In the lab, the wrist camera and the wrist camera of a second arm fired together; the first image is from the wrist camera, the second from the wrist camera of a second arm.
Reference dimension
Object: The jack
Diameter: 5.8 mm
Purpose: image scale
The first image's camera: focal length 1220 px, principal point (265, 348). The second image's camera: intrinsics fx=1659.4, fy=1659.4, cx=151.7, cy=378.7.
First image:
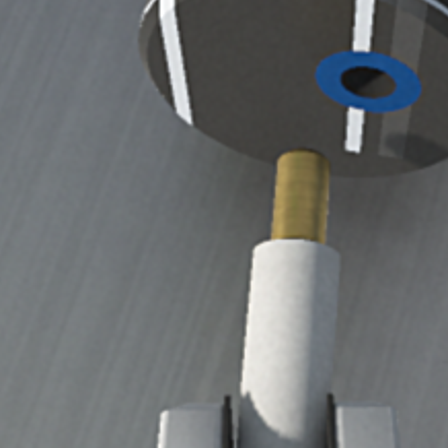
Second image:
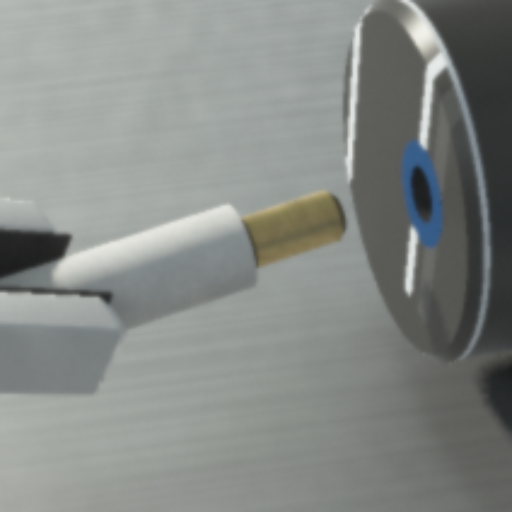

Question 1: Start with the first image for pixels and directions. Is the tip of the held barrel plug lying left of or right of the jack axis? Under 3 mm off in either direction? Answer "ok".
left
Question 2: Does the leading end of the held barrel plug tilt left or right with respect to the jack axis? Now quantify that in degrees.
7° left
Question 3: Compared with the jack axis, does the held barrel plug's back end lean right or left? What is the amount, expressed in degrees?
7° right
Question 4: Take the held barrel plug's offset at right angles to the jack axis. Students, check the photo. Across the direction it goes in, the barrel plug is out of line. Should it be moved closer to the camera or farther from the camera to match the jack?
Closer
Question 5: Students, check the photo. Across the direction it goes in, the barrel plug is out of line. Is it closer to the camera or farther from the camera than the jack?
Farther
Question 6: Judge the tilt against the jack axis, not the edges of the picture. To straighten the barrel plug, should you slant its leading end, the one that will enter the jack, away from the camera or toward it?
away
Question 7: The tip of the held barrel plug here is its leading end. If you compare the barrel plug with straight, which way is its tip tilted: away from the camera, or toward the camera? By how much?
Toward the camera, 3 degrees
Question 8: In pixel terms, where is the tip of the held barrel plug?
(304, 156)
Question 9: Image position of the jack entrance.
(368, 82)
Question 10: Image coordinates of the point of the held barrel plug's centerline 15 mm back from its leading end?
(294, 292)
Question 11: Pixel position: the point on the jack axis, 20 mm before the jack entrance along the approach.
(333, 259)
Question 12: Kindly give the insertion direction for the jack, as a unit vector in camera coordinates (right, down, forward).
[0.19, -0.92, 0.34]
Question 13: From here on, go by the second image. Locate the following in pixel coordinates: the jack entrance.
(421, 194)
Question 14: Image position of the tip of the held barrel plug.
(338, 213)
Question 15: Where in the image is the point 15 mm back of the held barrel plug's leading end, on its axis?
(203, 258)
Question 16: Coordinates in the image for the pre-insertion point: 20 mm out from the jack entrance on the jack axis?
(227, 232)
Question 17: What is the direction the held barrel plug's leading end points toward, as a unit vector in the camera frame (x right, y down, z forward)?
[0.93, -0.32, 0.17]
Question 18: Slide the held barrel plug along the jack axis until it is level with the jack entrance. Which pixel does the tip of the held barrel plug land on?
(399, 201)
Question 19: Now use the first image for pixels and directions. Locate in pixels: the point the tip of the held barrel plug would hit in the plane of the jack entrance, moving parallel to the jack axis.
(316, 101)
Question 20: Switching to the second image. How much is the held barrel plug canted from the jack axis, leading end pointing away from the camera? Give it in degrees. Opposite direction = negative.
+2
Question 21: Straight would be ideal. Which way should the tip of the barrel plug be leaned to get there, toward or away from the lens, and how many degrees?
Toward the lens, 2°
